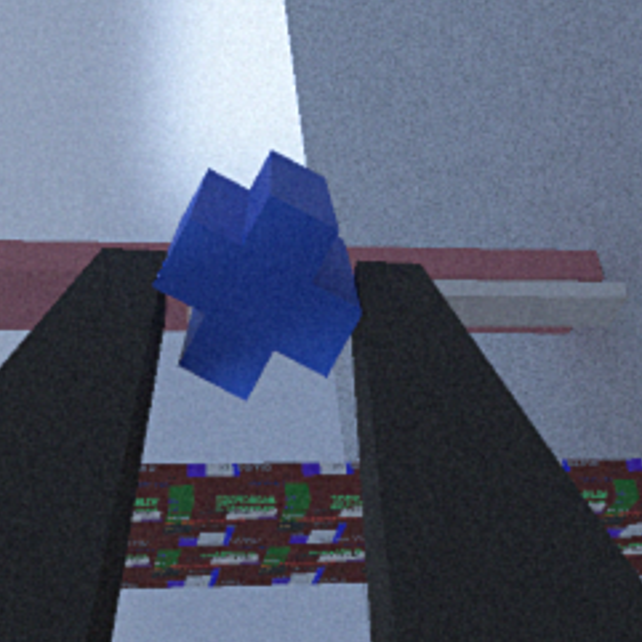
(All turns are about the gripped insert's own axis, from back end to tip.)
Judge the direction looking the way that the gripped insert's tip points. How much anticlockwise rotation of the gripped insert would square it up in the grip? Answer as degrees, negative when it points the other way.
25
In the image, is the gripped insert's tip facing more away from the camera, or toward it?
away
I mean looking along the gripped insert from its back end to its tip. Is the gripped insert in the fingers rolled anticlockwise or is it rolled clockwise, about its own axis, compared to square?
clockwise
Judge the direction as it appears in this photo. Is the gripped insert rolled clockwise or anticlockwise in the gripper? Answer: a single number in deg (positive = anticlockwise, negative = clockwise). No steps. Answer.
-25
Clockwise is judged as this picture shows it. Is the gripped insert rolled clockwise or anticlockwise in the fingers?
clockwise
